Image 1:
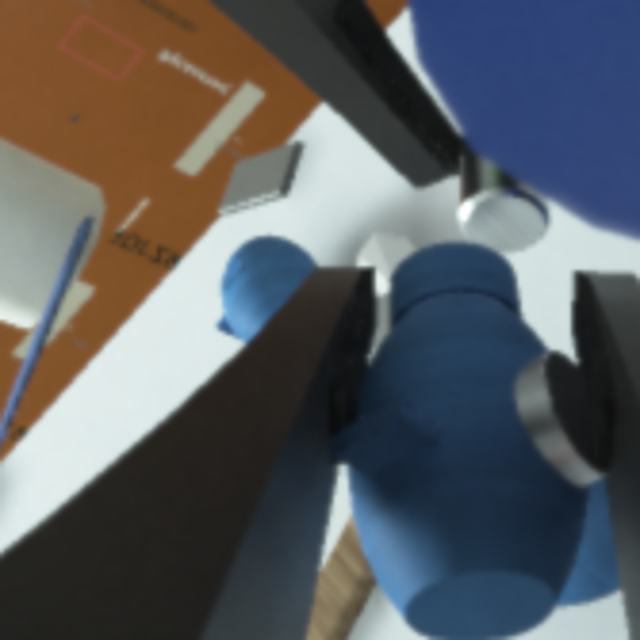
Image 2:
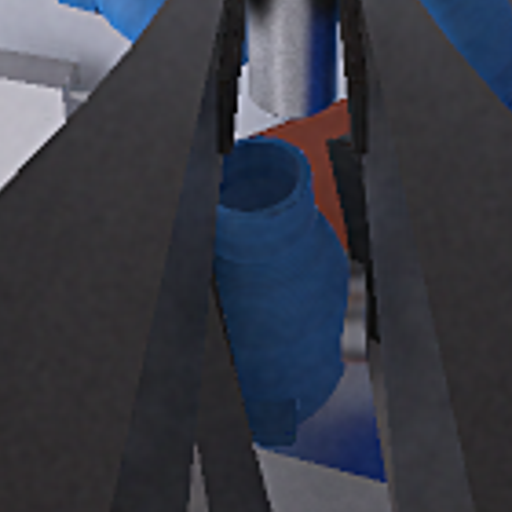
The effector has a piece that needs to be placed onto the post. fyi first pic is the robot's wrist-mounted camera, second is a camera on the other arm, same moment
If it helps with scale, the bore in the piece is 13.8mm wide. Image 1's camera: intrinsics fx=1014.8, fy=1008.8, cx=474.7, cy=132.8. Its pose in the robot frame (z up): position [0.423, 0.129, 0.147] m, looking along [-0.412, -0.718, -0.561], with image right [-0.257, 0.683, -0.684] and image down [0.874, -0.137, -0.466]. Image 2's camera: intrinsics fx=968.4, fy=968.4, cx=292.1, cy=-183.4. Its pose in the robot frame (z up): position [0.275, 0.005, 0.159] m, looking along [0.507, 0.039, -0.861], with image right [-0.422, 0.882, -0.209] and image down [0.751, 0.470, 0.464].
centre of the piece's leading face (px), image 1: [452, 285]
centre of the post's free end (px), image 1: [504, 225]
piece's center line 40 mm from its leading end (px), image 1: [477, 580]
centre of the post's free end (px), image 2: [293, 94]
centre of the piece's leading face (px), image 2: [252, 175]
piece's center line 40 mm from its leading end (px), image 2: [277, 371]
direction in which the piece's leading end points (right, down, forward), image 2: [-0.08, -0.92, -0.38]
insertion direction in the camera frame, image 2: [-0.01, -0.94, -0.33]
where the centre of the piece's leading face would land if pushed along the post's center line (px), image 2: [251, 109]
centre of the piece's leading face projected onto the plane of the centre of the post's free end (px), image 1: [455, 226]
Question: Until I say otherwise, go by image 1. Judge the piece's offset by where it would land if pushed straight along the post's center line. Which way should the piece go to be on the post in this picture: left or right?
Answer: right
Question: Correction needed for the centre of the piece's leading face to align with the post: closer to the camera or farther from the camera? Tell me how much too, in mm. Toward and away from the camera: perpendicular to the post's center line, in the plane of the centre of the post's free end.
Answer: closer, 0.3 mm
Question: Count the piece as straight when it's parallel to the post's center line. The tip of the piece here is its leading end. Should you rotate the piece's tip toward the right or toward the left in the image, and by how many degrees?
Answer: Toward the right, 5°
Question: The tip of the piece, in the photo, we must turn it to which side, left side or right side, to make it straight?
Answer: right
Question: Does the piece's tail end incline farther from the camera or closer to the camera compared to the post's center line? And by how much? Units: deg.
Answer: 0°
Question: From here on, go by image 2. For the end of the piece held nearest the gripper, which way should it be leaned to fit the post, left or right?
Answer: left
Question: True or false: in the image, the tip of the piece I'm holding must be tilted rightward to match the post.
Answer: True
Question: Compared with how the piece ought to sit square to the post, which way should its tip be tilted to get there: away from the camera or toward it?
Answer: Away from the camera
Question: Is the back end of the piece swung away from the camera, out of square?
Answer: Yes
